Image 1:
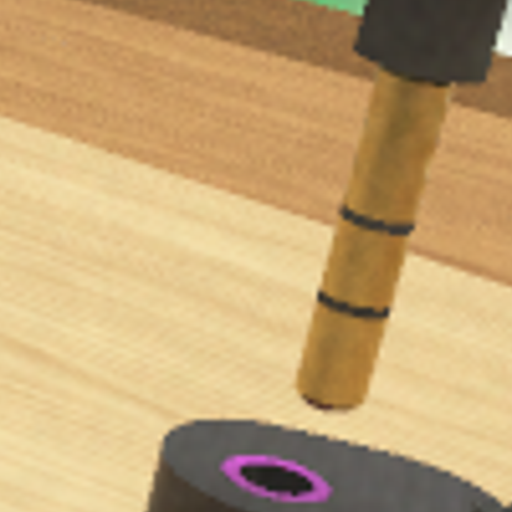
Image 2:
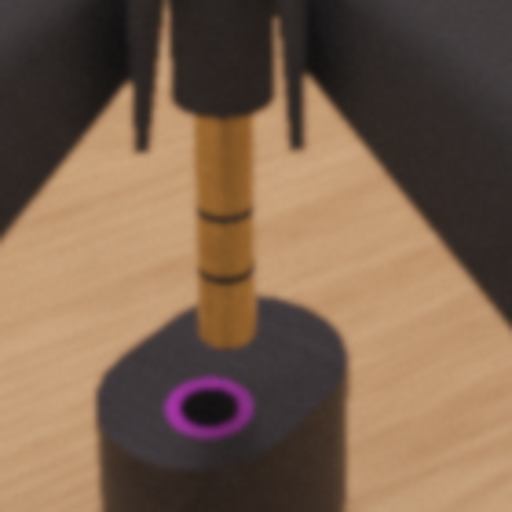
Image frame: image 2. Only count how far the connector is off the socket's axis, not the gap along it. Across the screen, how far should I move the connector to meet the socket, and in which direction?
2 mm to the left

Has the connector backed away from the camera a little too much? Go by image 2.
Yes

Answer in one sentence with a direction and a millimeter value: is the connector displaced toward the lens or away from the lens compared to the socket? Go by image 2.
It is displaced 1 mm away from the lens.

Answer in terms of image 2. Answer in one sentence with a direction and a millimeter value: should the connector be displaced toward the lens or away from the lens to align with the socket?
It should be displaced 1 mm toward the lens.
